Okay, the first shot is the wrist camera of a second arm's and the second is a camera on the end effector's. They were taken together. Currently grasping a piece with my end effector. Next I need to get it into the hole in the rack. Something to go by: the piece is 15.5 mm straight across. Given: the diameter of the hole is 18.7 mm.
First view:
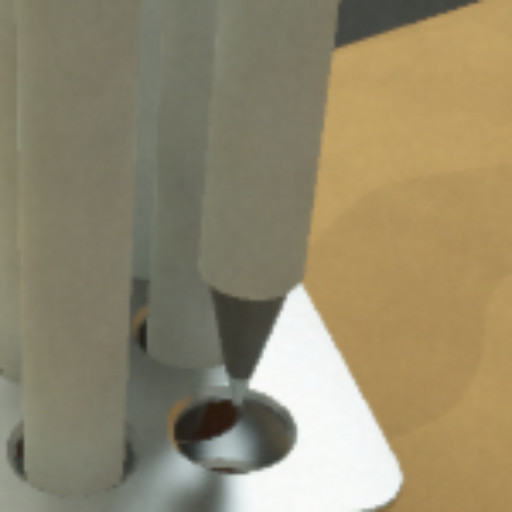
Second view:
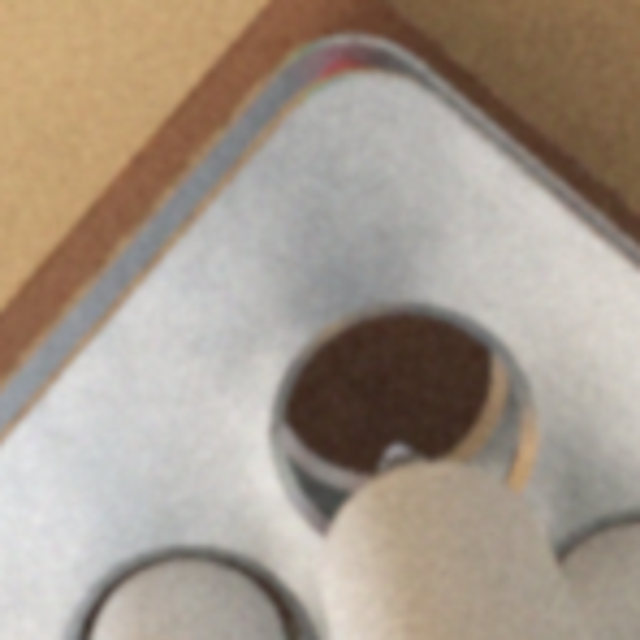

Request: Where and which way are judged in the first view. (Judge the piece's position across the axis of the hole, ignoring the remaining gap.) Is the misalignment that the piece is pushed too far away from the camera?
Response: Yes
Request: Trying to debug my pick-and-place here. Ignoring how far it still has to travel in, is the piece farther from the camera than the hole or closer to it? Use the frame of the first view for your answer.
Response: Farther
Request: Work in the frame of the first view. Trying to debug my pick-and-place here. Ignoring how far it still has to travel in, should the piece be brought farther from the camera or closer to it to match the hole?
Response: Closer
